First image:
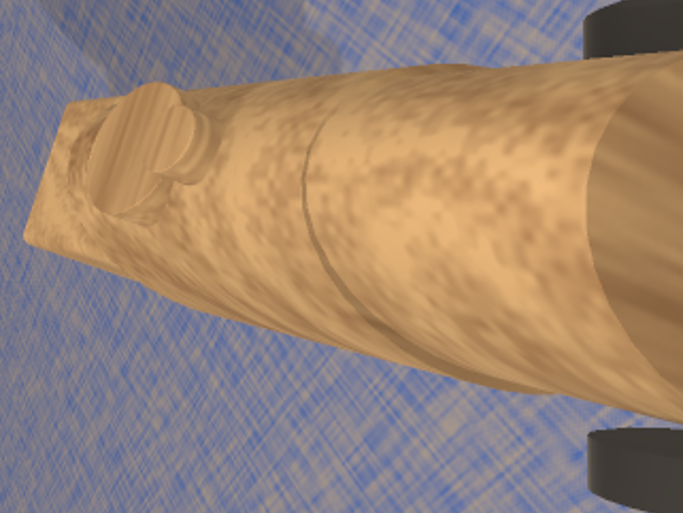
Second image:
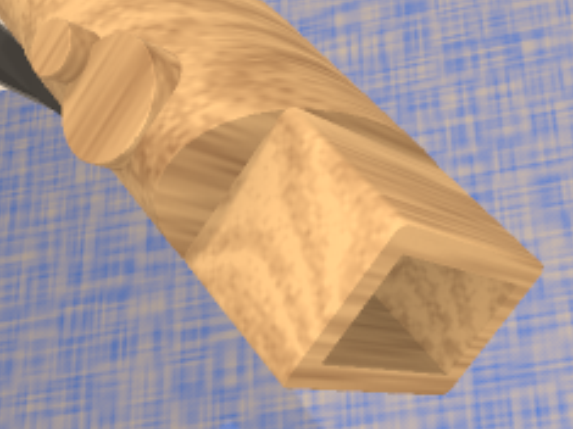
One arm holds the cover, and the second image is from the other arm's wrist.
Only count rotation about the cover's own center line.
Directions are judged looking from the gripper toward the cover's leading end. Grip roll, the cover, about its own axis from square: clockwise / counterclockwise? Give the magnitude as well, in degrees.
Clockwise, 17 degrees

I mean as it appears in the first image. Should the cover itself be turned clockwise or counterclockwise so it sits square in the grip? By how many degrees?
Counterclockwise, 17 degrees

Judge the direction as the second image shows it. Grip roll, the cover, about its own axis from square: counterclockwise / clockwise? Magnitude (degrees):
Counterclockwise, 17 degrees

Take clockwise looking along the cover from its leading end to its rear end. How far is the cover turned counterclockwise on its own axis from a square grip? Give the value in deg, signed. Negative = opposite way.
17
